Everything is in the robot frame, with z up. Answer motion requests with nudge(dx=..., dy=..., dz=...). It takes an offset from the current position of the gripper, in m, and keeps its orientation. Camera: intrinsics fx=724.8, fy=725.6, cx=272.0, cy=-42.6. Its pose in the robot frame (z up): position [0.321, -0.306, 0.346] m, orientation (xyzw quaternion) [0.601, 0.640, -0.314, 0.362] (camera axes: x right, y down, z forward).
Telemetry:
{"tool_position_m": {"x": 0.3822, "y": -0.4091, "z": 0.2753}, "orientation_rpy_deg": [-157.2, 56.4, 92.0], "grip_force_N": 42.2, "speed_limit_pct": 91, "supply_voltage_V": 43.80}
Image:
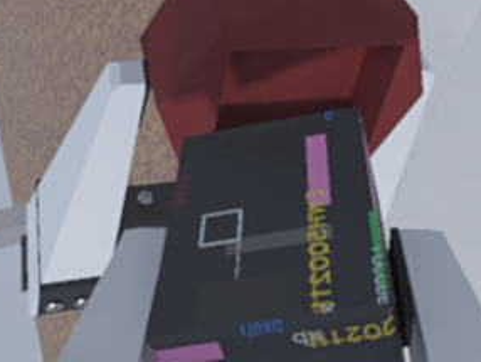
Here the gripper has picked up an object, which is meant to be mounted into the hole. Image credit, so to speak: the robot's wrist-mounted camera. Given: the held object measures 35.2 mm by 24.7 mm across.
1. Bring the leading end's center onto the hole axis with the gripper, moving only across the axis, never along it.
nudge(dx=0.0020, dy=0.0019, dz=-0.0127)
